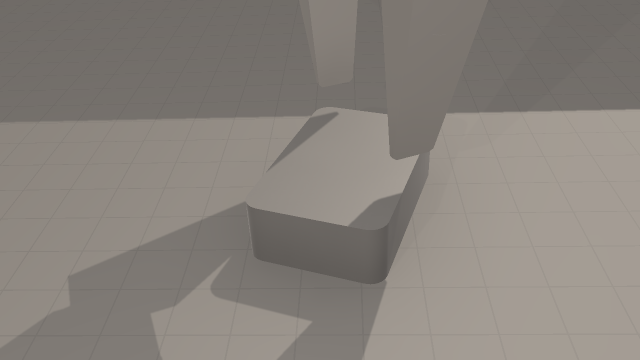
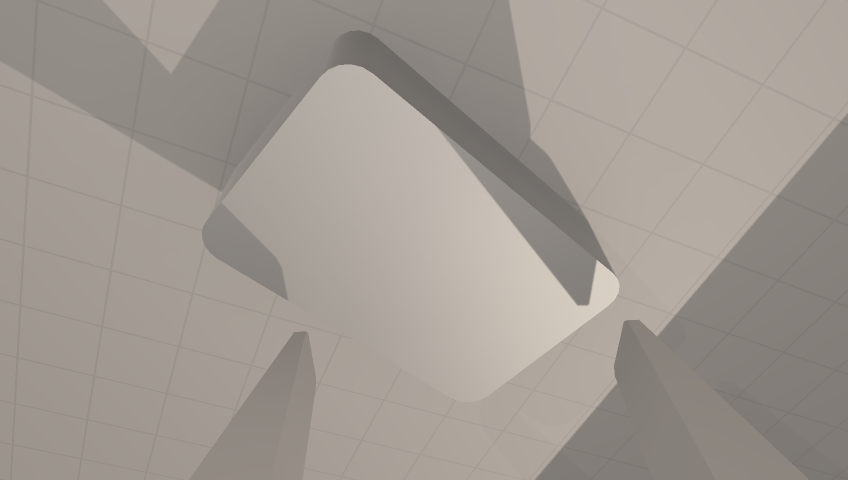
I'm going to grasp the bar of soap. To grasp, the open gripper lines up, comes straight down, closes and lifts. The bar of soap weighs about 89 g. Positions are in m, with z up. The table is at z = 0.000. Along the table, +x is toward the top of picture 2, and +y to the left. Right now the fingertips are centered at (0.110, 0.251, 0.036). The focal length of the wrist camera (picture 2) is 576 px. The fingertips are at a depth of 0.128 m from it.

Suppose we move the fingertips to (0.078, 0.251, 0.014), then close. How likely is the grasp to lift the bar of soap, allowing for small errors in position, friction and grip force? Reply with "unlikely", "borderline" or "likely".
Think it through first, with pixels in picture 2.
Open fingertips: (333, 381) and (572, 373)
Their height above the table: 0.014 m
Way in: clear.
The fingers overlap it by 0.010 m from their tips.
They meet a corner or a slope.
That's too steep for friction to hold.
Answer: unlikely

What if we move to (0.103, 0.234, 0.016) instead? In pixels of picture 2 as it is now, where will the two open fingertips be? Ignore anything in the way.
(390, 315) and (653, 306)

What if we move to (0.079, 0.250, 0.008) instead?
(341, 362) and (572, 354)

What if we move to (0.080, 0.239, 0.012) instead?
(377, 370) and (614, 361)

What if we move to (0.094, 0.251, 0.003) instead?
(333, 313) and (572, 304)

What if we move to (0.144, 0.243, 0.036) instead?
(337, 222) and (696, 210)
